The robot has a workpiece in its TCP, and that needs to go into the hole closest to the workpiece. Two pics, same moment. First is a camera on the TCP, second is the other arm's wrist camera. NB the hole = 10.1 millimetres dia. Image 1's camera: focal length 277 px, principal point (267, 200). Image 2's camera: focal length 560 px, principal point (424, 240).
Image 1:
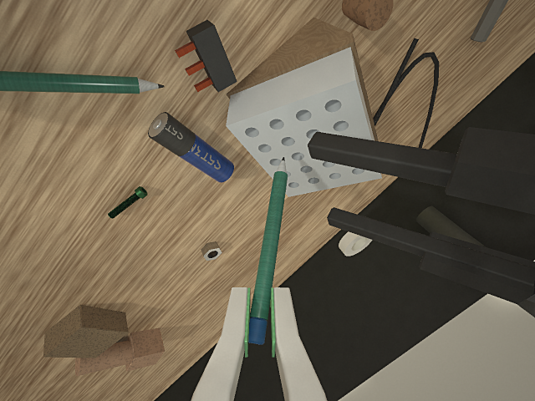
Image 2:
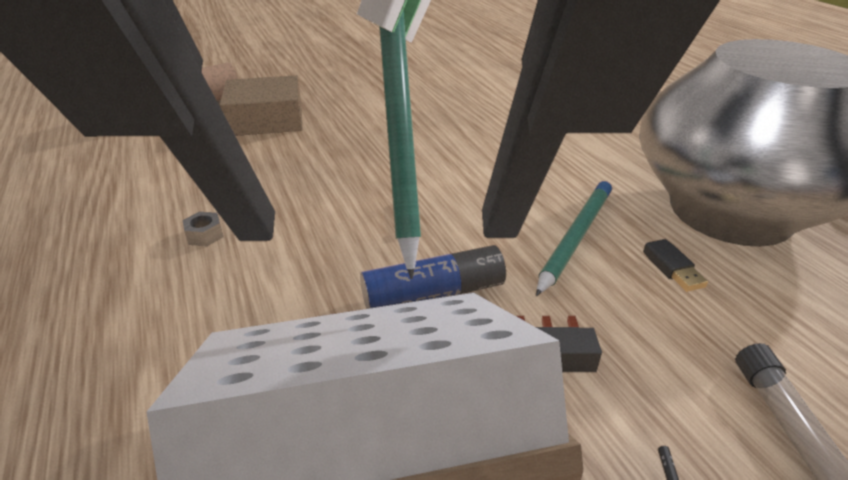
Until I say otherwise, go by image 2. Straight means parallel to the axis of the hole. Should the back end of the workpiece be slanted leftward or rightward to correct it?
It should be slanted leftward.

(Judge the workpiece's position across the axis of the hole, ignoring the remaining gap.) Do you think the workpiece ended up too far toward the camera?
No

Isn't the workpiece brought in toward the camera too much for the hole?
No

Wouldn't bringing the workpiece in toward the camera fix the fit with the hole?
Yes

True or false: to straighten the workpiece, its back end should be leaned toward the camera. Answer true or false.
true

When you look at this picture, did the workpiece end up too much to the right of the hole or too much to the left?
right

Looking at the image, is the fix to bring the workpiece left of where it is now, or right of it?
The fix is to bring it left.
